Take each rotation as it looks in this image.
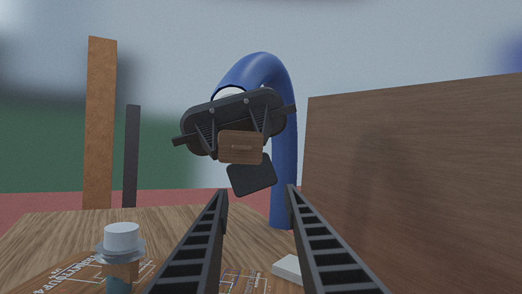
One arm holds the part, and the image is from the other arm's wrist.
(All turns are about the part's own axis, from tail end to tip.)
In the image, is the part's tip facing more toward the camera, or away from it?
toward
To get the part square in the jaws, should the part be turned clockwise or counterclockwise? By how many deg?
counterclockwise, 20.0 degrees
